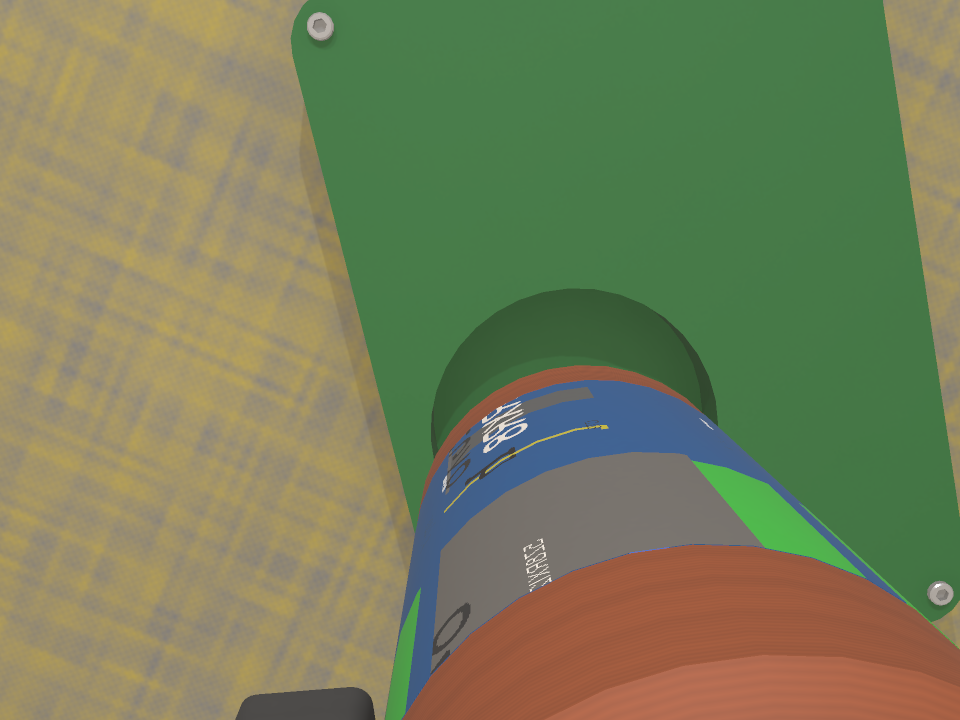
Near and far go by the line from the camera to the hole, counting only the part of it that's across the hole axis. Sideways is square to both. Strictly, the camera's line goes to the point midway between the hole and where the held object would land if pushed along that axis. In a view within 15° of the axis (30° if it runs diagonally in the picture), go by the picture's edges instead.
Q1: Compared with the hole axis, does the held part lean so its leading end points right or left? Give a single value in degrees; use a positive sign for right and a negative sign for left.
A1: 0
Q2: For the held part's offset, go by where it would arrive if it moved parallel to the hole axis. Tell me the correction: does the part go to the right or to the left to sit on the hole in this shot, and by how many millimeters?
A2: To the right, 3.7 millimeters
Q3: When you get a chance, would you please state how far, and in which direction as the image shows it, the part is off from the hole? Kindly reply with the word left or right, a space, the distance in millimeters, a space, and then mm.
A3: left 3.7 mm
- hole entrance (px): [574, 431]
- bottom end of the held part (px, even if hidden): [580, 520]
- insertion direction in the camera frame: [-0.01, -0.17, 0.99]
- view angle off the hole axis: 16 deg
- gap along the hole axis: 42.2 mm
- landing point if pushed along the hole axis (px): [552, 435]
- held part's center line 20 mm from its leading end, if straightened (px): [602, 586]
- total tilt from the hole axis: 0 deg
